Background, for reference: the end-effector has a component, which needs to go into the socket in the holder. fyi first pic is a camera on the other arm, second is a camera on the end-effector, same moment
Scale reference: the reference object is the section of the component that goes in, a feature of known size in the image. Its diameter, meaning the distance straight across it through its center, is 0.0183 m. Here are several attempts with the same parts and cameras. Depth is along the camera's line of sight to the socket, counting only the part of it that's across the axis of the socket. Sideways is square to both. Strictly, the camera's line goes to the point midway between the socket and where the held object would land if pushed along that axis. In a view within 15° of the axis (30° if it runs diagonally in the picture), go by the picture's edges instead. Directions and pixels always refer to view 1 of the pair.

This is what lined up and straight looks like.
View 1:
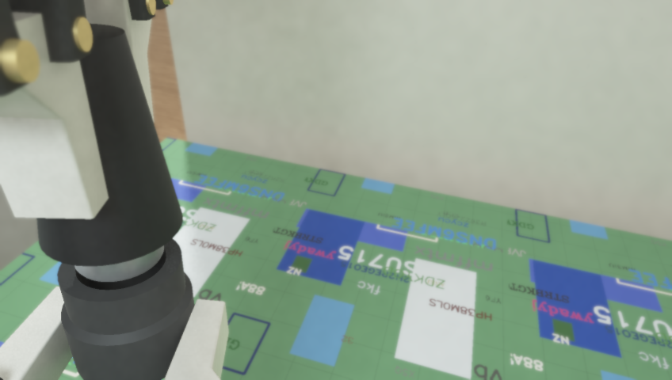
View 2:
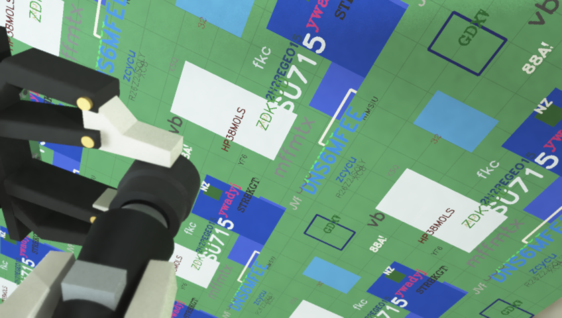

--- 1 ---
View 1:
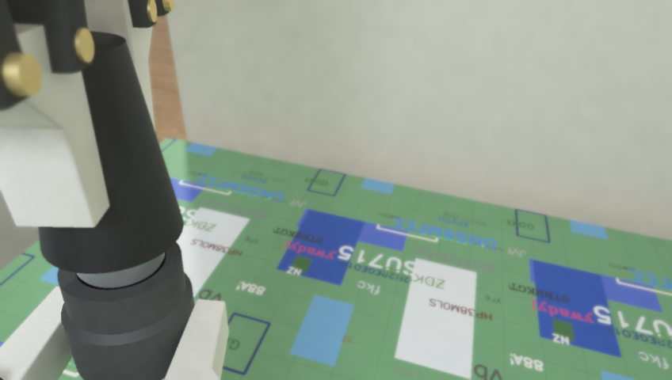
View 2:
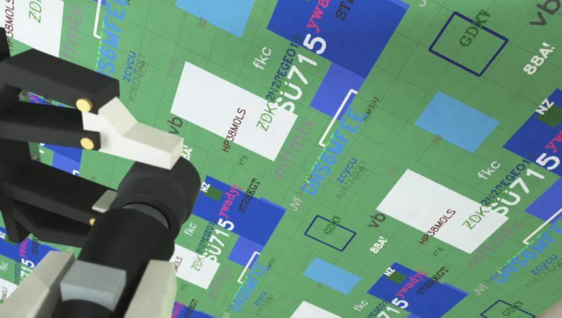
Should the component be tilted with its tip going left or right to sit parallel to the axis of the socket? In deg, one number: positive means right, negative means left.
-0.2

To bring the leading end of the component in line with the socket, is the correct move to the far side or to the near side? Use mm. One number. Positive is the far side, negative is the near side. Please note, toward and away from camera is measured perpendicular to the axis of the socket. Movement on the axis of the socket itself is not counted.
0.1

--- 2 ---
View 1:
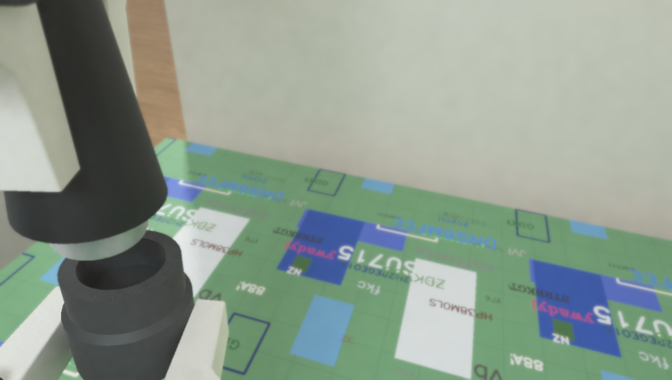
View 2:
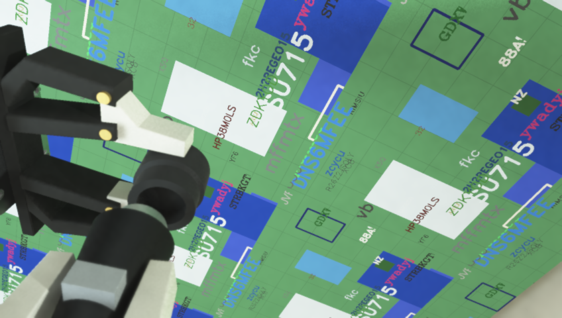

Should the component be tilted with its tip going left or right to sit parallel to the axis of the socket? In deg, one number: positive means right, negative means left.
-1.1

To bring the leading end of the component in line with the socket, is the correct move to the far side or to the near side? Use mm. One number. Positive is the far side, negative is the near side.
2.9
